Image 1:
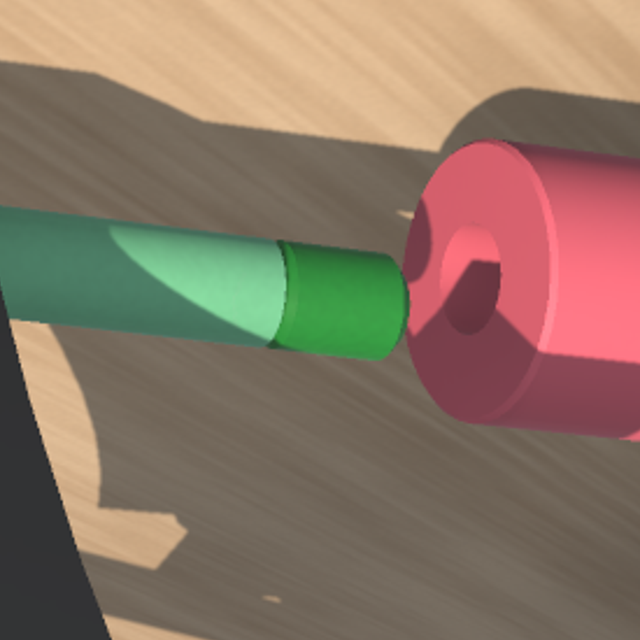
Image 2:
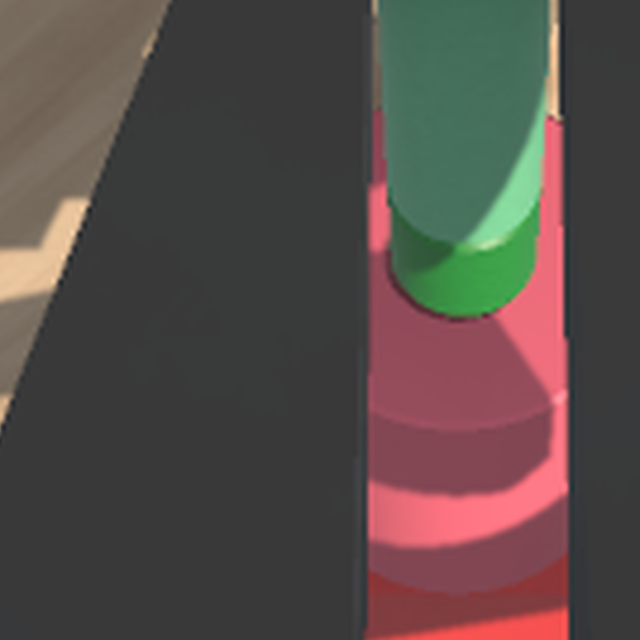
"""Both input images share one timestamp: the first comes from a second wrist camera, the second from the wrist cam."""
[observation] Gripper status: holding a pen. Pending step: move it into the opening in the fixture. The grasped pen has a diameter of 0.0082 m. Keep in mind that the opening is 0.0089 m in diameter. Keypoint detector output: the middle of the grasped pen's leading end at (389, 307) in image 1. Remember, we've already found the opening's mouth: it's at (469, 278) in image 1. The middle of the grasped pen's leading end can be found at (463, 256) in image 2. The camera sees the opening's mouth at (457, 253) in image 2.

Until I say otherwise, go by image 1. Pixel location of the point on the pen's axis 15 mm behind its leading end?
(203, 285)
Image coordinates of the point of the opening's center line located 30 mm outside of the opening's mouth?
(105, 235)
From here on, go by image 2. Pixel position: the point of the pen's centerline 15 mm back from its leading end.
(464, 131)
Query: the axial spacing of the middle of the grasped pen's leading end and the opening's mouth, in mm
7.8
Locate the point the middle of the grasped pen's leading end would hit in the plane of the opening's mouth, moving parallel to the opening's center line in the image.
(463, 312)
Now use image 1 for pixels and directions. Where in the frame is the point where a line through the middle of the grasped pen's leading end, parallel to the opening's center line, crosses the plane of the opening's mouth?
(483, 318)
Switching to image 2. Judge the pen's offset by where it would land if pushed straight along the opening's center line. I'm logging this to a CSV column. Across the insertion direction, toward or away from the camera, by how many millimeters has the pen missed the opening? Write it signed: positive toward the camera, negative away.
3.8
